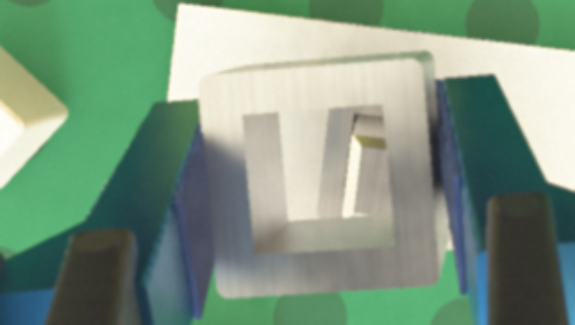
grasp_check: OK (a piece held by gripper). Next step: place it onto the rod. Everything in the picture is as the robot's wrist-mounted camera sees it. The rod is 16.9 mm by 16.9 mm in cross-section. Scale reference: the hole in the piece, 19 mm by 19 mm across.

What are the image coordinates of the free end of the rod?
(390, 183)

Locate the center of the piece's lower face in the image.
(343, 155)

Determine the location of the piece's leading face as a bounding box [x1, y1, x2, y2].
[238, 49, 450, 258]

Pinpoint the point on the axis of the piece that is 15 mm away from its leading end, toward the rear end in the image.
(326, 172)

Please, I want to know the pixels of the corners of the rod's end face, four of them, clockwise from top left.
(361, 147), (427, 154), (419, 220), (353, 212)

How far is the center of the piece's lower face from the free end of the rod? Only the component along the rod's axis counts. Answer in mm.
Can't tell exactly when looking along the axis: roughly 31 to 52 mm. A look from the side would settle it.

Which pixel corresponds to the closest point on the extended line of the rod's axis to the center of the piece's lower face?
(389, 227)

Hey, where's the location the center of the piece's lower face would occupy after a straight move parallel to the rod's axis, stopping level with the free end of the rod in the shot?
(354, 126)

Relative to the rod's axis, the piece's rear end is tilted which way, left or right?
Left

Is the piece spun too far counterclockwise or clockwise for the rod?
Counterclockwise

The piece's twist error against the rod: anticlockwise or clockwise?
The twist error is anticlockwise.

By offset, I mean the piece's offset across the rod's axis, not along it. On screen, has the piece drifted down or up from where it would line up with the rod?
Up

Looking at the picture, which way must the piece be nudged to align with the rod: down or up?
Down

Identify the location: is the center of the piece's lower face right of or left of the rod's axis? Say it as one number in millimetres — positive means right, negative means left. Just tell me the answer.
-7
